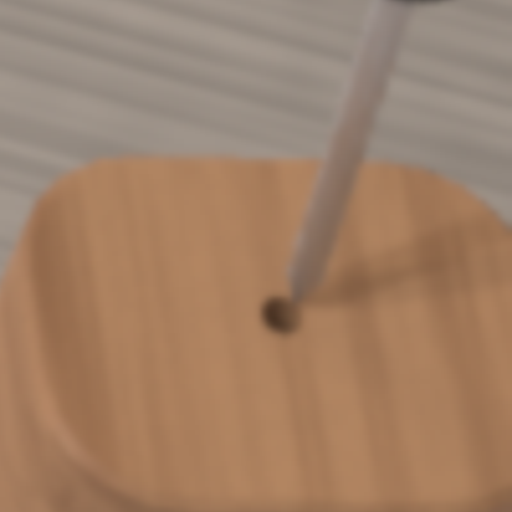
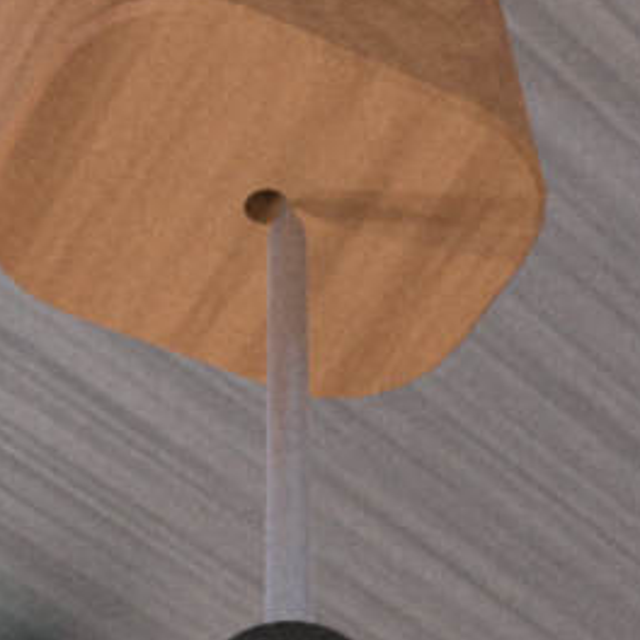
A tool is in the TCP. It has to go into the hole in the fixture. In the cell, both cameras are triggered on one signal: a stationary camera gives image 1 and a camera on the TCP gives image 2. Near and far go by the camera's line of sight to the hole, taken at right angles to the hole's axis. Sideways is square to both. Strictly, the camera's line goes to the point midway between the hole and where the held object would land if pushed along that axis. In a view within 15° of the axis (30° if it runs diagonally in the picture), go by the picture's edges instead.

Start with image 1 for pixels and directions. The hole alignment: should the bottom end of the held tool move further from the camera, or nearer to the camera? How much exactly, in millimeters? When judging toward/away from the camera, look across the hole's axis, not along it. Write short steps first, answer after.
Image 1: leading end at [296, 302], hole at [281, 315]
Image 2: leading end at [287, 204], hole at [266, 206]
Let g be the gap along the axis, d the offset away from image 1's camera, and s the offset to the right in image 1
s ≈ 0.4 mm
In image 1 it looks 1.1 mm out along the axis: 0.54 g + 0.84 d = 1.1
In image 2 it looks 0.0 mm out along the axis: 0.61 g - 0.35 d + 0.71 s = 0.0
Solving: g = 0.2 mm, d = 1.2 mm
Answer: Nearer, 1.2 mm
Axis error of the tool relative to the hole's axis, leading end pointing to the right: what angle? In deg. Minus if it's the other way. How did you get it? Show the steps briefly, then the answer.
Leading end at [296, 302]
30 mm back along its center line: [384, 33]
If it were straight, that would be at [430, 48]
The difference has a component of 47.6 px to the left
At about 18.29 px/mm, that's 47.6 / 18.29 = 2.6 mm
Its back end leans asin(2.6 / 30) = 5° that way, so its leading end points to the right
Answer: 5
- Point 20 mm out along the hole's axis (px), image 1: [368, 150]
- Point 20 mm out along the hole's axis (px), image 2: [286, 439]
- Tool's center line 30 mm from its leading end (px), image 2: [288, 548]
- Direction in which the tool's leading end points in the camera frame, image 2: [-0.01, -0.61, 0.79]
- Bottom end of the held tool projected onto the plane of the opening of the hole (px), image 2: [287, 202]
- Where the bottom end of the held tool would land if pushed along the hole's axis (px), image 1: [295, 303]
